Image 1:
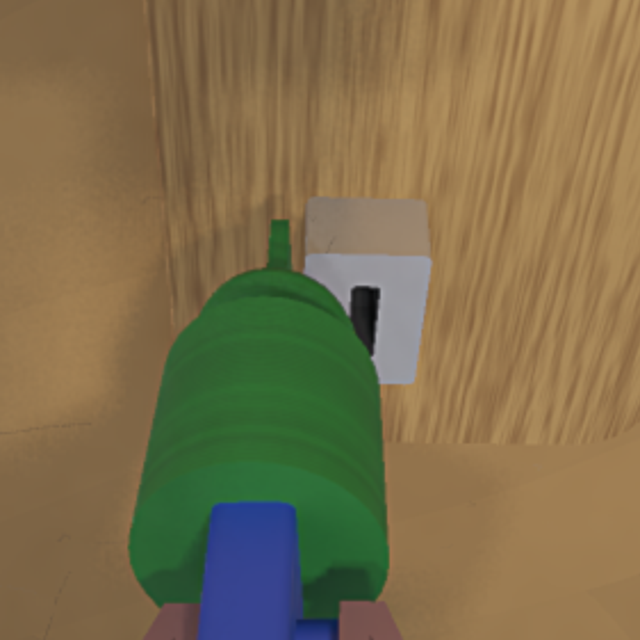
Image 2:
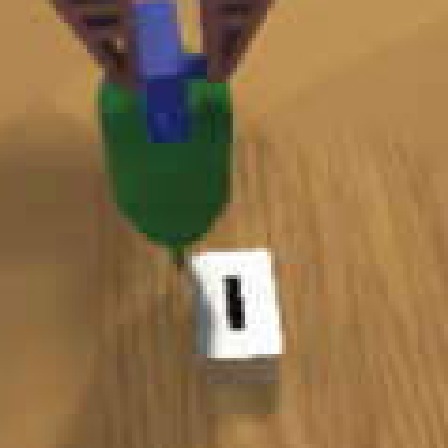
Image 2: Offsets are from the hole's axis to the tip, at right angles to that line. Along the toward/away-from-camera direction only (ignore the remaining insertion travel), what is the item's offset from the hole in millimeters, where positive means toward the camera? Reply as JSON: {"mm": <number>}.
{"mm": -14.4}

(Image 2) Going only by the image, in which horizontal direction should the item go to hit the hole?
Rightward

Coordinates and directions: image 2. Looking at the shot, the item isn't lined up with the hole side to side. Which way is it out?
Left

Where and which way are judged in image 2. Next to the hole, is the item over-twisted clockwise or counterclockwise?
counterclockwise

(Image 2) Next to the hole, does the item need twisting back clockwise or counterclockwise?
clockwise
